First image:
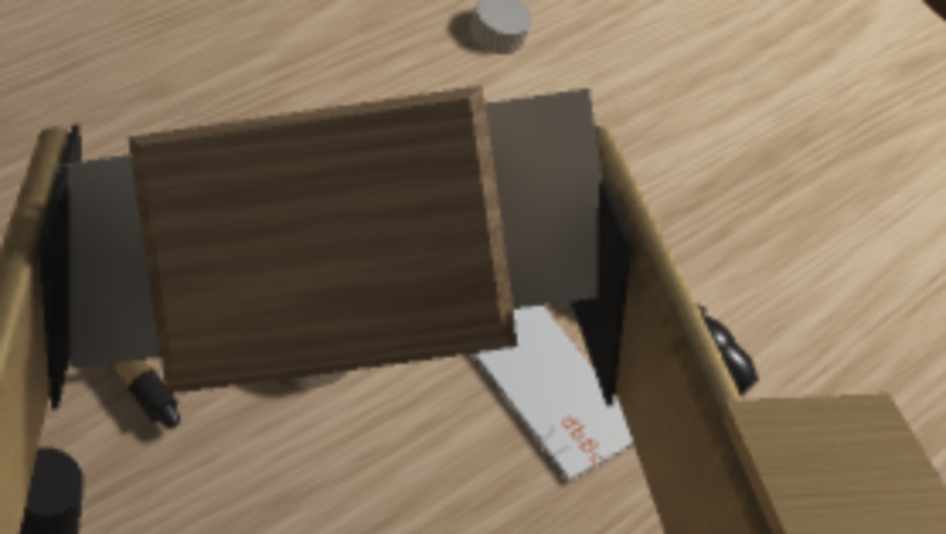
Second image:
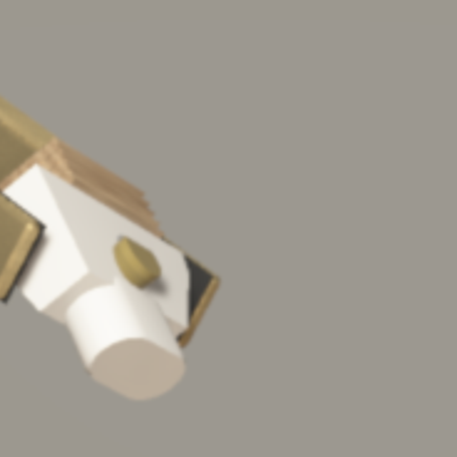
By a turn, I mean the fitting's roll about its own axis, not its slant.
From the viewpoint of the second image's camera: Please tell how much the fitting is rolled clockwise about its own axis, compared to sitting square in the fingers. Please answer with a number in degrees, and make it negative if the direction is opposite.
8
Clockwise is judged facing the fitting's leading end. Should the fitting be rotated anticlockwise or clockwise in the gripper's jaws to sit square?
anticlockwise
